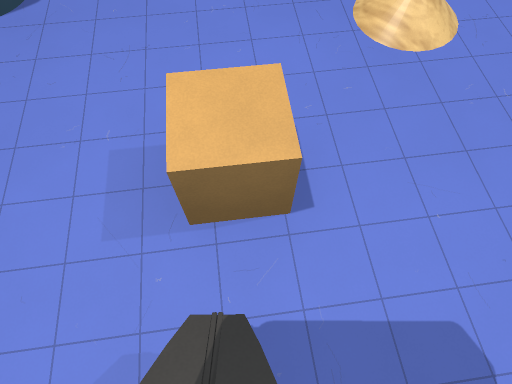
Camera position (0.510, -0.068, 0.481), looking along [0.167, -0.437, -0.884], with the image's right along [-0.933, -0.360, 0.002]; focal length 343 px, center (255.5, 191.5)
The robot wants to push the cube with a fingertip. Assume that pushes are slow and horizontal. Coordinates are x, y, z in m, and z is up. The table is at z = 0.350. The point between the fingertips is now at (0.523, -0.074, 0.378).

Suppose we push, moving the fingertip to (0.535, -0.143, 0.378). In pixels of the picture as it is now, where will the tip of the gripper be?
(266, 135)

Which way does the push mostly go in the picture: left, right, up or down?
up

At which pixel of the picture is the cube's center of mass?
(232, 148)

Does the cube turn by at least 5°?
Yes.
